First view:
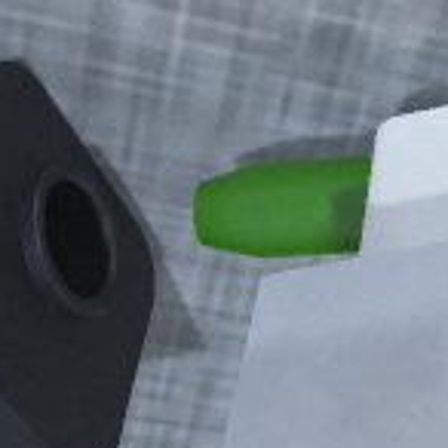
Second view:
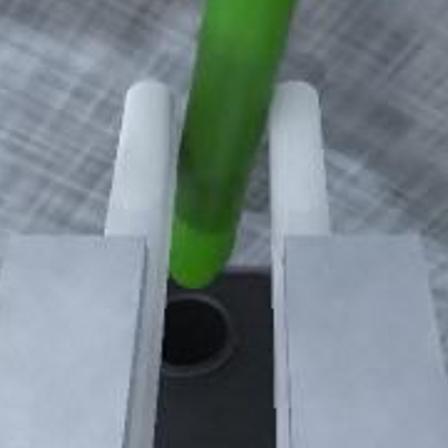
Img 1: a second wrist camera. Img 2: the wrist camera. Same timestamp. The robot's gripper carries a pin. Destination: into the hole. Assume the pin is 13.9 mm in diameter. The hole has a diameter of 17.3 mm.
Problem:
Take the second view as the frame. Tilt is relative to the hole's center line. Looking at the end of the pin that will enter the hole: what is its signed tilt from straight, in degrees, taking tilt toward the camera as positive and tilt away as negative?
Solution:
-5°
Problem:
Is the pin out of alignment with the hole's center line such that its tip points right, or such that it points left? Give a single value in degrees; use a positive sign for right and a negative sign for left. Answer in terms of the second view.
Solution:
-10
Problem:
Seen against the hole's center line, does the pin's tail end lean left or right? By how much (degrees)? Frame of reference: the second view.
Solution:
Right, 10°
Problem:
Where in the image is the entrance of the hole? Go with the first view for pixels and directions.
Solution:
(82, 237)
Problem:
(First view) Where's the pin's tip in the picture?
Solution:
(204, 213)
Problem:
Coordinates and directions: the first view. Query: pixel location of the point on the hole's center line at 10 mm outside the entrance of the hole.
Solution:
(146, 220)
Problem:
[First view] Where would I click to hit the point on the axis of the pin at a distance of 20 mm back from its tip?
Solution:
(342, 204)
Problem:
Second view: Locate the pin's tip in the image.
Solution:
(192, 268)
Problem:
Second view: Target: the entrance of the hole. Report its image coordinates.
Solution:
(186, 328)
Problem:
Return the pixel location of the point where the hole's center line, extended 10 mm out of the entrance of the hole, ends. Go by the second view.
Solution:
(184, 297)
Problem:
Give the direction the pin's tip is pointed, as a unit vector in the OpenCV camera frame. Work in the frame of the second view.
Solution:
[-0.17, 0.77, 0.61]
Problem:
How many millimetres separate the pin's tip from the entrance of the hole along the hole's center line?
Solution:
17.9 mm
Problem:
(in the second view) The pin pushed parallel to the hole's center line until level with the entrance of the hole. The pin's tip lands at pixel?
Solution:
(196, 326)
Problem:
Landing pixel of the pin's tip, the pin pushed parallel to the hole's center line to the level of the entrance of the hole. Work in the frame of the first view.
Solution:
(90, 243)
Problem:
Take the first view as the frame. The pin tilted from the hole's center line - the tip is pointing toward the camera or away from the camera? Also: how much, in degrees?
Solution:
Toward, 3°
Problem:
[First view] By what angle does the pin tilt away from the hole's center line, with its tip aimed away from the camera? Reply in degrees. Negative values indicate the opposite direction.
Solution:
-3
